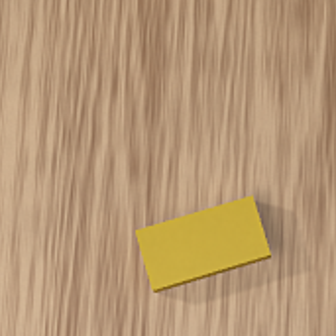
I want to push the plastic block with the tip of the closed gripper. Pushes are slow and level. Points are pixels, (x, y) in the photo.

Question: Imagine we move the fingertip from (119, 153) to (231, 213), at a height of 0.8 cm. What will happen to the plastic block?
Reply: It slides, and turns clockwise by about 20° (seen from above).
